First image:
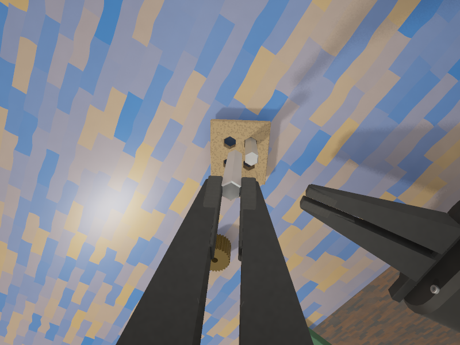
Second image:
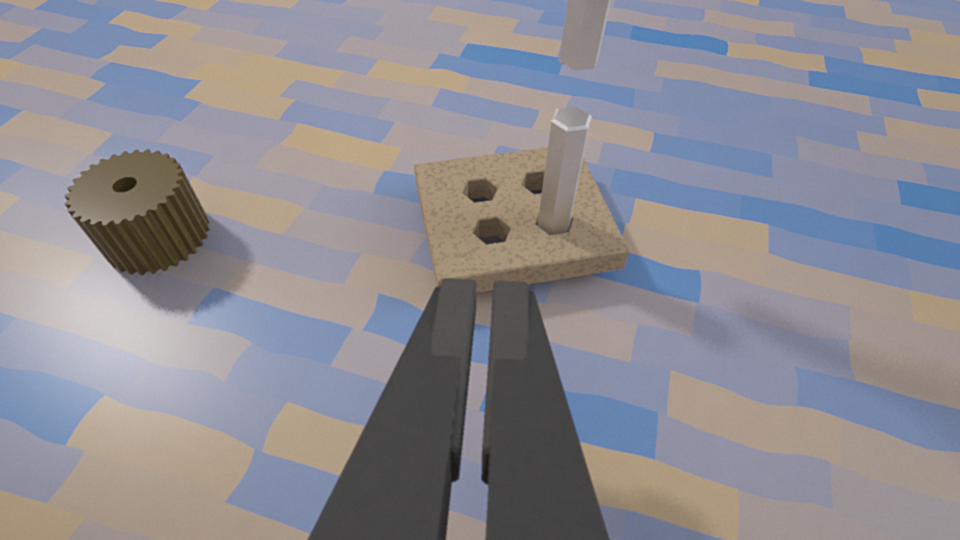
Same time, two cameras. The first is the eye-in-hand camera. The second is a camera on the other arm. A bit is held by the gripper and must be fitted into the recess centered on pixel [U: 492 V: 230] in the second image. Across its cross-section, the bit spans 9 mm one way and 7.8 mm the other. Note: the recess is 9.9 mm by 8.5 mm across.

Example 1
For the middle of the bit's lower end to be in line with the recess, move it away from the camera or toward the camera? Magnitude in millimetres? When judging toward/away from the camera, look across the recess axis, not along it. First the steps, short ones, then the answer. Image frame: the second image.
The second image: tip at x=578, y=61, recess at x=492, y=230
The first image: tip at x=235, y=156, recess at x=249, y=164
Let g be the gap along the axis, d the offset away from the second image's camera, and s the offset to the right in the second image
s ≈ 15.7 mm
In the second image it looks 37.0 mm out along the axis: 0.68 g + 0.73 d - 0.06 s = 37.0
In the first image it looks -7.8 mm across the axis (right is positive): -0.91 d + 0.42 s = -7.8
Solving: g = 38.8 mm, d = 15.8 mm
Answer: toward, 15.8 mm
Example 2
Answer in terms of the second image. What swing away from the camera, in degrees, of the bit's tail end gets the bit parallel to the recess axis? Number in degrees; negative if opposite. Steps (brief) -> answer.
Tip at x=578, y=61
10 mm back along its center line: x=586, y=16
If it were straight, that would be at x=585, y=16
The difference has a component of 0.2 px away from the camera
At about 2.47 px/mm, that's 0.2 / 2.47 = 0.1 mm
Its tail end leans asin(0.1 / 10) = 1° that way, so its tip points toward the camera
Answer: -1
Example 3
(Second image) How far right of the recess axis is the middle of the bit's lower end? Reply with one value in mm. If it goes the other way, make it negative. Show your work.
Tip at x=578, y=61, recess at x=492, y=230
Gap along the axis ≈ 38.9 mm
Pushed straight in, it lands at x=556, y=192
Its miss has a component of 60.0 px right
Scale that way ≈ 3.83 px/mm
Offset = 60.0 / 3.83 = 15.7 mm
Answer: 15.7
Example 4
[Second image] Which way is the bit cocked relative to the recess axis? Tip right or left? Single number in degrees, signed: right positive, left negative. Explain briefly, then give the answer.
Tip at x=578, y=61
10 mm back along its center line: x=586, y=16
If it were straight, that would be at x=585, y=16
The difference has a component of 1.1 px right
At about 5.0 px/mm, that's 1.1 / 5.0 = 0.2 mm
Its tail end leans asin(0.2 / 10) = 1° that way, so its tip points left
Answer: -1
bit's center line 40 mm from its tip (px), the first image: x=231, y=188
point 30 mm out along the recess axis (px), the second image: x=496, y=134
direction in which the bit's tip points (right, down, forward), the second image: [-0.04, 0.63, 0.78]
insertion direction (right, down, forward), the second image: [-0.01, 0.62, 0.78]
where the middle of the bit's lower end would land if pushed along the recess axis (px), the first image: x=237, y=138
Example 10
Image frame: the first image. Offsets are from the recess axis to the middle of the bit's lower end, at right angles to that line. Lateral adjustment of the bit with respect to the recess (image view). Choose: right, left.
Right
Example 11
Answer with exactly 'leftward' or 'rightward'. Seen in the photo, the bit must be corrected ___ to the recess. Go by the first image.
rightward
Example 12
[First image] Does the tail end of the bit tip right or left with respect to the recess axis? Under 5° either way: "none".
none
